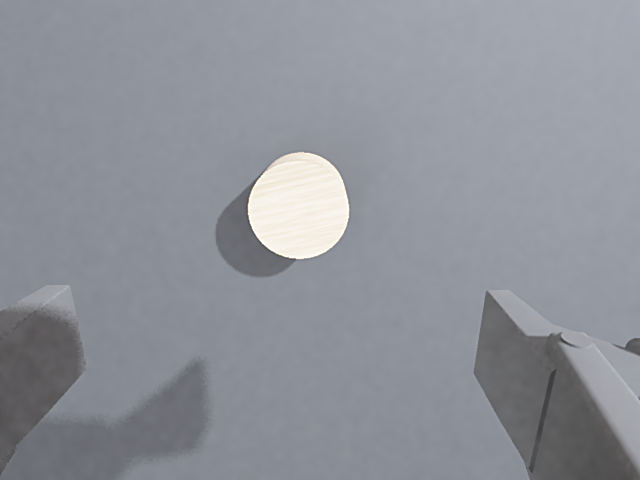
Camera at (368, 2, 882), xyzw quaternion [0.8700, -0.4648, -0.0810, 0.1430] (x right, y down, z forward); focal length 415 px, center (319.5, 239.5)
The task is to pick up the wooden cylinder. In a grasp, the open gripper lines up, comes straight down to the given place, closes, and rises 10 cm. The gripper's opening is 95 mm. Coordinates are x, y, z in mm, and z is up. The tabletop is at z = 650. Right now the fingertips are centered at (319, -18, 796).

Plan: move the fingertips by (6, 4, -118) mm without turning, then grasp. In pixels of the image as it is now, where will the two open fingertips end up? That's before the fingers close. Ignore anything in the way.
(206, 192) and (396, 194)

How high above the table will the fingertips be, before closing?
28 mm

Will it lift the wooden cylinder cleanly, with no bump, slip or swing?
Yes

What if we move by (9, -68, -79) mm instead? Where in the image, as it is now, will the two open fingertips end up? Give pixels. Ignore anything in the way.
(331, 294) and (548, 296)
